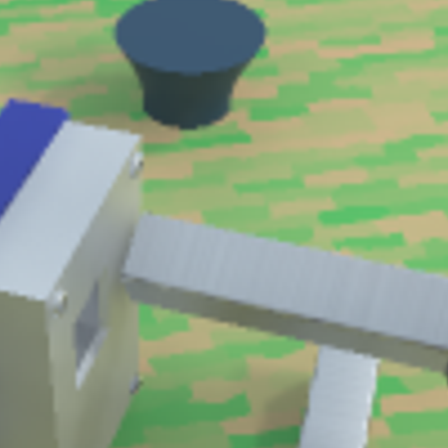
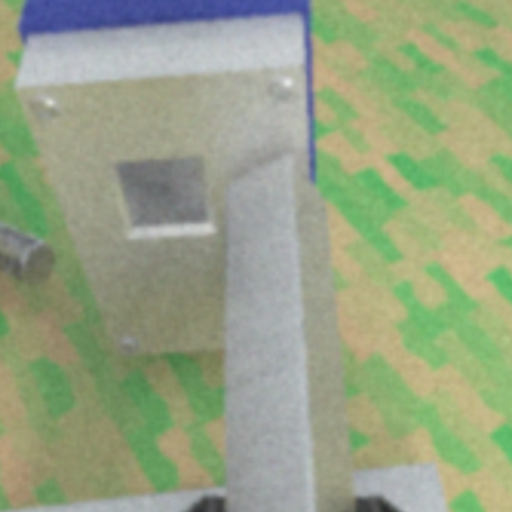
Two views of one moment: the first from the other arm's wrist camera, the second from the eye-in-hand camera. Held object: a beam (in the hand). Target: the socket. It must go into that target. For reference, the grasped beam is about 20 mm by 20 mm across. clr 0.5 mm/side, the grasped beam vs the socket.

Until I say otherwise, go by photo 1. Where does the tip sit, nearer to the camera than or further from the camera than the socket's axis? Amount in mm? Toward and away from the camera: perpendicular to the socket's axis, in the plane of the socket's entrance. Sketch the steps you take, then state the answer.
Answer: Photo 1: tip at [136, 257], socket at [92, 327]
Photo 2: tip at [276, 196], socket at [163, 199]
Let g be the gap along the axis, d the offset away from photo 1's camera, and s the offset downward in photo 1
s ≈ -21.2 mm
In photo 1 it looks 7.4 mm out along the axis: 0.96 g + 0.27 d + 0.01 s = 7.4
In photo 2 it looks 29.0 mm across the axis (right is positive): 0.87 d - 0.49 s = 29.0
Solving: g = 1.9 mm, d = 21.4 mm
Answer: Further, 21.4 mm
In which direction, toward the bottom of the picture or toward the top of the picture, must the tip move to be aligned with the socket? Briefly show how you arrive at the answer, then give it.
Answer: Tip at [136, 257], socket at [92, 327]
Gap along the axis ≈ 2.0 mm
Pushed straight in, it lands at [129, 256]
Its miss has a component of 78.1 px toward the top of the picture
Scale that way ≈ 3.69 px/mm
Offset = 78.1 / 3.69 = 21.2 mm
Answer: Down
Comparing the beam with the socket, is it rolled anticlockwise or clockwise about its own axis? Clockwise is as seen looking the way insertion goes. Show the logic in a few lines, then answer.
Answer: Across its tip, its midline runs from [126, 290] to [146, 225]
Matched to the socket, that would run from [125, 280] to [147, 235]
So it's rolled about 28° anticlockwise
Answer: Anticlockwise
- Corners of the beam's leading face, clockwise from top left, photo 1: [142, 210], [150, 239], [131, 302], [121, 277]
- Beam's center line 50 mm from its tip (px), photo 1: [312, 296]
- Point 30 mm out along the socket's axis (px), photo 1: [201, 354]
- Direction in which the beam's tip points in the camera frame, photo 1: [-0.94, -0.25, 0.23]
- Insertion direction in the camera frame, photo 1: [-0.94, -0.25, 0.24]
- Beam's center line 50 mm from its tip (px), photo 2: [284, 346]
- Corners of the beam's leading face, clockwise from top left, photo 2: [223, 187], [290, 151], [328, 205], [264, 237]
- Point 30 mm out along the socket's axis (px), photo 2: [155, 282]
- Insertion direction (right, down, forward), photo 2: [-0.02, -0.85, 0.53]
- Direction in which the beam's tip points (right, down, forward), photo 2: [-0.03, -0.85, 0.52]
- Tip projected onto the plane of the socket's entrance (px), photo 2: [276, 191]
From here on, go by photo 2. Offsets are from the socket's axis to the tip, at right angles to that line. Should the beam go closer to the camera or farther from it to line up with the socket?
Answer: Farther
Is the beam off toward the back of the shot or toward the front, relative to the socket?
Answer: Toward the front
